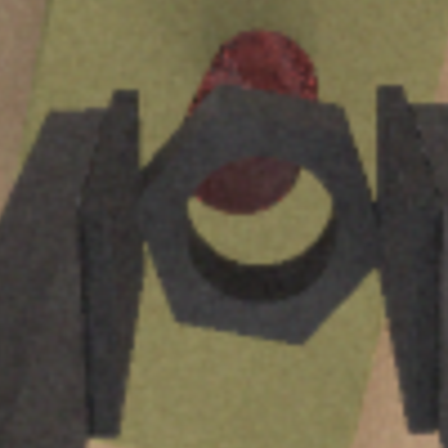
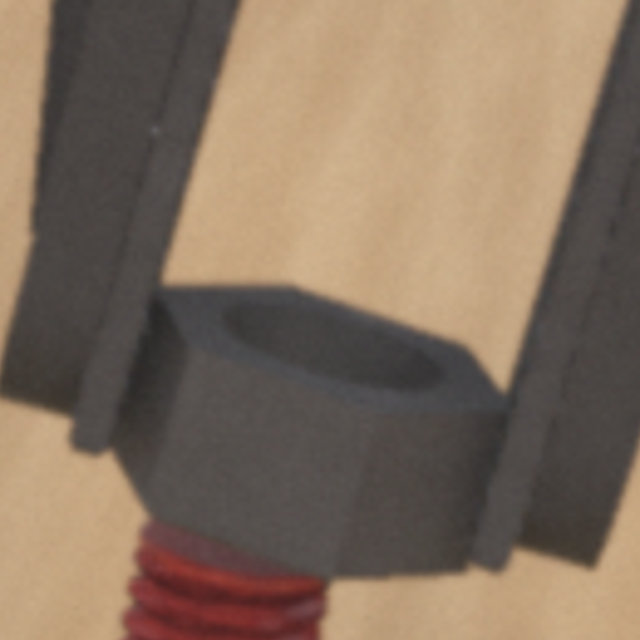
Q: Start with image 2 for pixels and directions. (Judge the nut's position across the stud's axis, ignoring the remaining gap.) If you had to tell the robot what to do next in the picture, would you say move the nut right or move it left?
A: I'd say move it left.
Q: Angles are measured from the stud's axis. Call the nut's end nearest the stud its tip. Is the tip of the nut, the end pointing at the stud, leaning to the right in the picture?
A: No
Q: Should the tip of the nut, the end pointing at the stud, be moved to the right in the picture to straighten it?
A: Yes
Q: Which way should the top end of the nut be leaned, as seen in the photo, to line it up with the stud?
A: Left
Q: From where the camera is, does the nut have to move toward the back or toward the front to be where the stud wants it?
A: back
